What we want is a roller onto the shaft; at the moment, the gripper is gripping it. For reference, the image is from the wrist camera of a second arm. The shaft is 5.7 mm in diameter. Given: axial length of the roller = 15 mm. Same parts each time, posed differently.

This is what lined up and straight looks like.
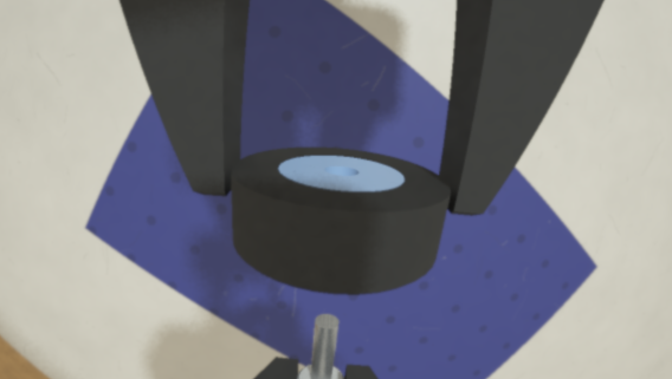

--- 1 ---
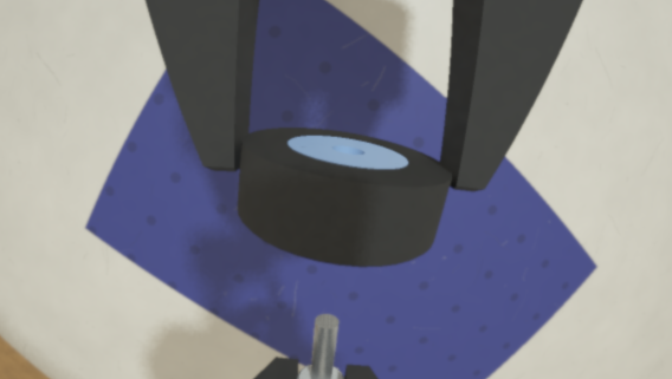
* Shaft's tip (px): [326, 321]
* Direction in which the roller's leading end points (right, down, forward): [-0.14, 0.89, 0.43]

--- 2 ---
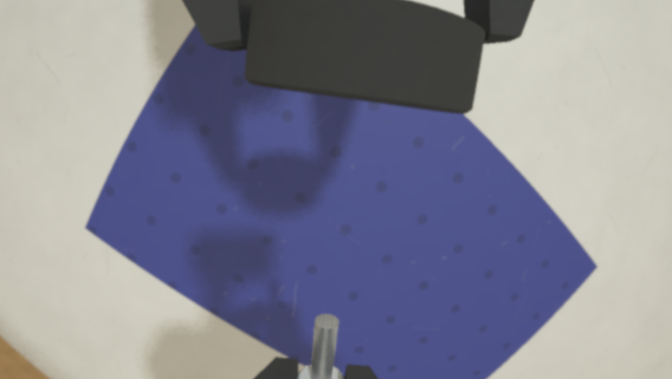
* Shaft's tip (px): [326, 321]
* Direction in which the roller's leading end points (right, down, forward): [-0.11, 0.90, 0.42]

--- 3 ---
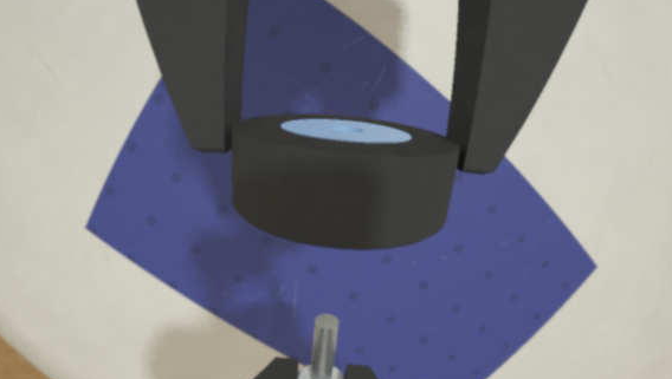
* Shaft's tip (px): [326, 321]
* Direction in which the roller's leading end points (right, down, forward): [-0.07, 0.91, 0.42]

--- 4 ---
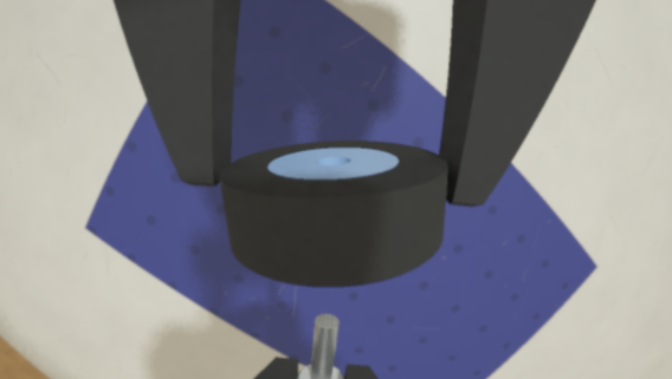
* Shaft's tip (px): [326, 321]
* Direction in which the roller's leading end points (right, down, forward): [0.06, 0.91, 0.41]
